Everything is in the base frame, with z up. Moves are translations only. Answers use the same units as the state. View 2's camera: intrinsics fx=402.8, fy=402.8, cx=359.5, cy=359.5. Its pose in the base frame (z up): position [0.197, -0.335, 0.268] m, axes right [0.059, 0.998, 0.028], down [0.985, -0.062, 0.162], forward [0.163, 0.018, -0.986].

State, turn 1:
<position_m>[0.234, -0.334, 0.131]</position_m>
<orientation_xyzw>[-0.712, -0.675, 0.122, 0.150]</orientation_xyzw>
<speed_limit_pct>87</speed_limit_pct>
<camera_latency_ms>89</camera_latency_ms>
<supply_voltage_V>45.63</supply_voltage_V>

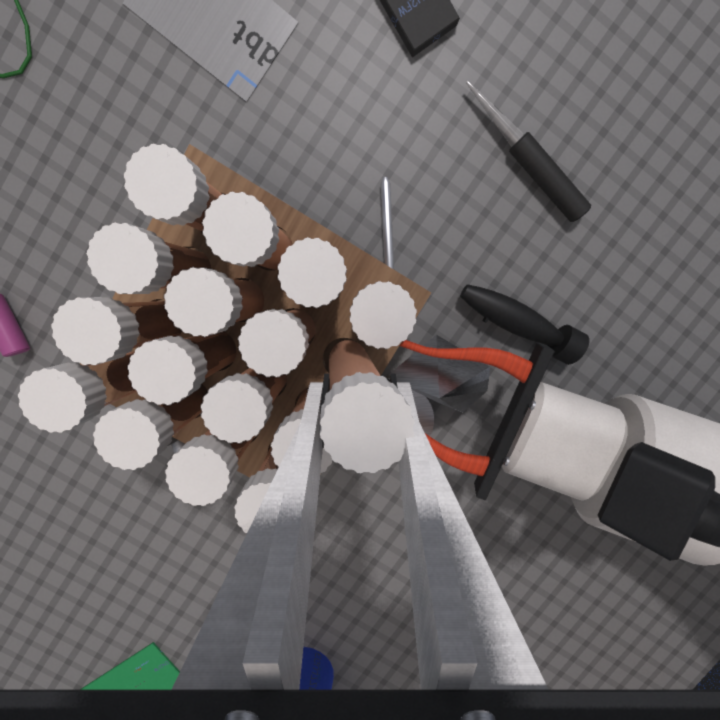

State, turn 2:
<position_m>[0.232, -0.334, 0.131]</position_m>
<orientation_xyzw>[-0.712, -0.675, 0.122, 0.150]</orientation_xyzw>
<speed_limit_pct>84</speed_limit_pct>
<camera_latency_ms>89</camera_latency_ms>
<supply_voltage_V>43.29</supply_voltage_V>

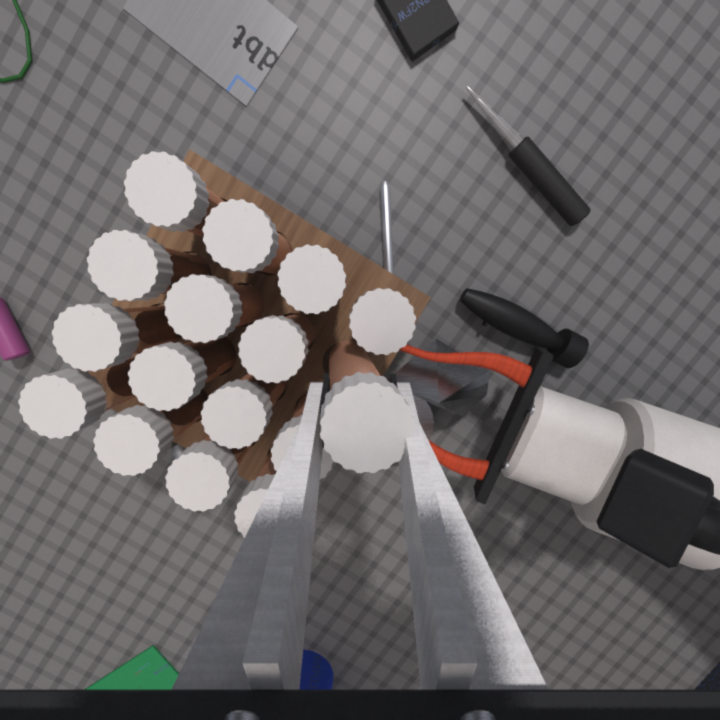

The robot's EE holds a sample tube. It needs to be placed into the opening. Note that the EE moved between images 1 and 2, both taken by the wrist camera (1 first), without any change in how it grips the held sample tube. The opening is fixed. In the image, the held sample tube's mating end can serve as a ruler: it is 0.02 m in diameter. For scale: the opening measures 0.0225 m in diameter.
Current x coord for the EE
0.232
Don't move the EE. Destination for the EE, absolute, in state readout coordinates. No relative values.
[0.232, -0.334, 0.131]
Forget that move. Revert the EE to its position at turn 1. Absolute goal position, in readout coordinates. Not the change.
[0.234, -0.334, 0.131]
